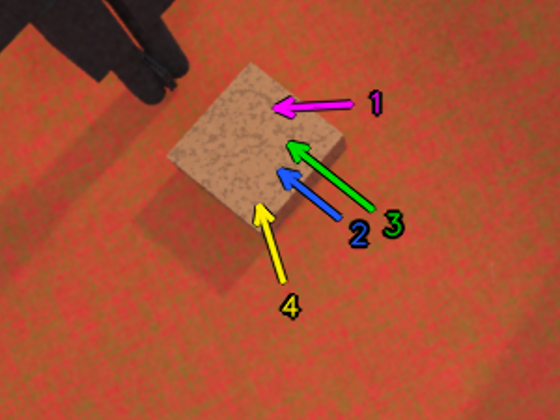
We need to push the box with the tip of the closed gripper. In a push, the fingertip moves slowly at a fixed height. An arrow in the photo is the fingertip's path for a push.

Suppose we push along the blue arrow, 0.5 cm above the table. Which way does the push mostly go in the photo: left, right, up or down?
left

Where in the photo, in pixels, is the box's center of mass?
(258, 152)

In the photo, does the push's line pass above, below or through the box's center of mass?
Through it

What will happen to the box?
It slides along with almost no turn.
